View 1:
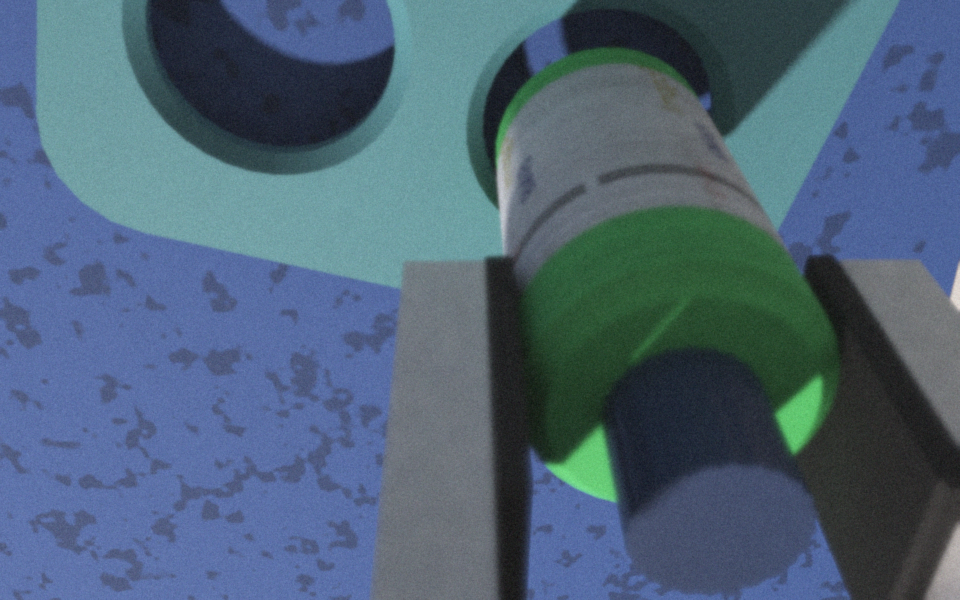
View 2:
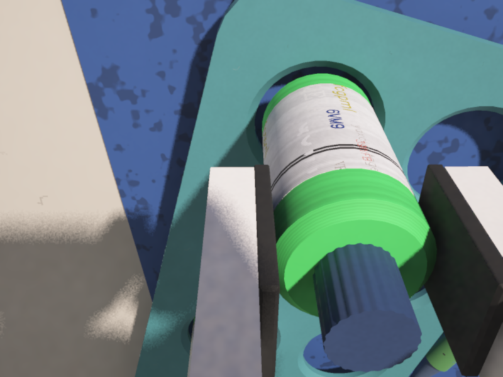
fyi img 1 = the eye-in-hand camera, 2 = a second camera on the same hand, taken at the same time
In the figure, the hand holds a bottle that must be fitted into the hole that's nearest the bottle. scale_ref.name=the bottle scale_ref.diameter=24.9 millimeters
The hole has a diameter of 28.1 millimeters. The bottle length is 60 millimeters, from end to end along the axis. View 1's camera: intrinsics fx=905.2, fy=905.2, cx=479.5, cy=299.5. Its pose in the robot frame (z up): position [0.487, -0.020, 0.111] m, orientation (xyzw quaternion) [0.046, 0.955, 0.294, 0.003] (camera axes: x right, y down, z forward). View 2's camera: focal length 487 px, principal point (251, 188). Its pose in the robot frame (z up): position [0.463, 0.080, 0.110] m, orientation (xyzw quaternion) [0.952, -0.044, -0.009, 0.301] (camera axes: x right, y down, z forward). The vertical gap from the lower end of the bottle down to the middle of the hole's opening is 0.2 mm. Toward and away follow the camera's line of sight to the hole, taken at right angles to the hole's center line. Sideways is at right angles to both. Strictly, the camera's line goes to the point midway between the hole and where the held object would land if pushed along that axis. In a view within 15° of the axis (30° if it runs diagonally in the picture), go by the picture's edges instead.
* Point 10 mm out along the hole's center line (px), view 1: (612, 168)
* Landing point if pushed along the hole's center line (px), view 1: (598, 143)
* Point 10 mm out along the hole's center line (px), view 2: (320, 149)
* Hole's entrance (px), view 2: (315, 127)
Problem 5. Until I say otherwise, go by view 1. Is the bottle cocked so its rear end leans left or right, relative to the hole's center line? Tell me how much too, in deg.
0°
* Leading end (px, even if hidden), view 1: (598, 143)
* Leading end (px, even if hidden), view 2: (316, 122)
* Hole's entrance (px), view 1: (600, 131)
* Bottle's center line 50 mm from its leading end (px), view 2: (356, 282)
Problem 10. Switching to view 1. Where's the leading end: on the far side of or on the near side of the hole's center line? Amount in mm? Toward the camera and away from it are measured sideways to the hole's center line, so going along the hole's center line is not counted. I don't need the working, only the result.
Far side, 1.4 mm
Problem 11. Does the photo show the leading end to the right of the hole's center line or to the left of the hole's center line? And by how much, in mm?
Left, 0.6 mm
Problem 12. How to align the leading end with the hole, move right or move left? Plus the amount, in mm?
Right, 0.6 mm
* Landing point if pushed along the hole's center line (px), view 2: (316, 121)
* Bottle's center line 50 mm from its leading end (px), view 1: (686, 424)
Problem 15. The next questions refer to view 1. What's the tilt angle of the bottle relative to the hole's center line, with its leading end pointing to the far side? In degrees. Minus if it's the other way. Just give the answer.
0
